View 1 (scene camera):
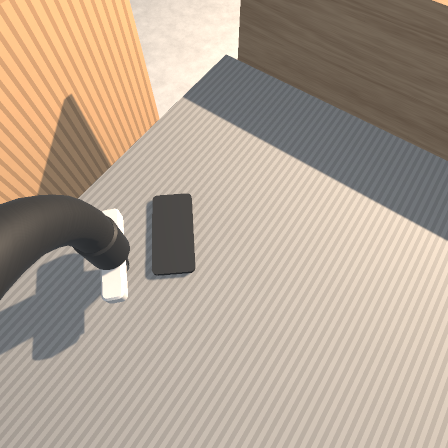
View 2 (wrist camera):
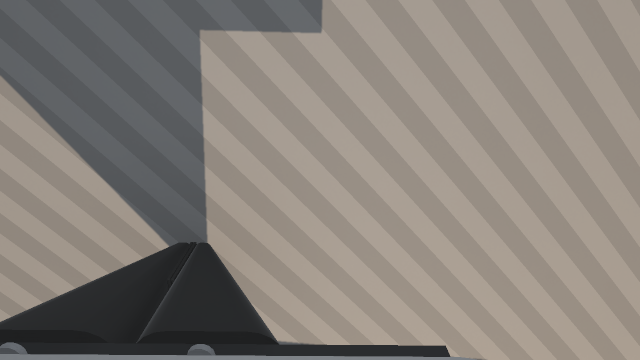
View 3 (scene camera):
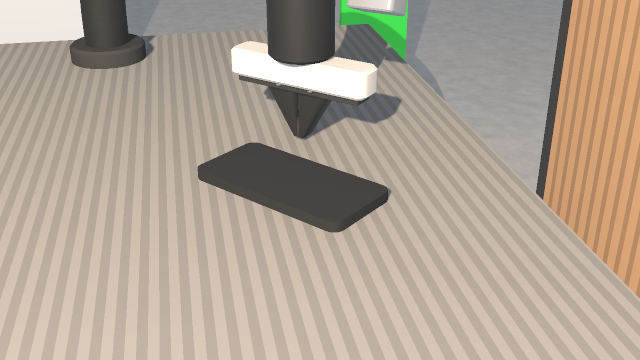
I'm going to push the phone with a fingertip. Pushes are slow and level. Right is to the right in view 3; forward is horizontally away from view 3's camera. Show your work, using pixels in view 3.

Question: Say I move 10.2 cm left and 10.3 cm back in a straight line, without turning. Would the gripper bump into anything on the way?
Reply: Path of the gripper's tip: (302, 135) to (173, 185)
Height above the table: 0.4 cm to 0.4 cm
After 3.9 cm, a finger hits the phone at (252, 126).
Answer: Yes.
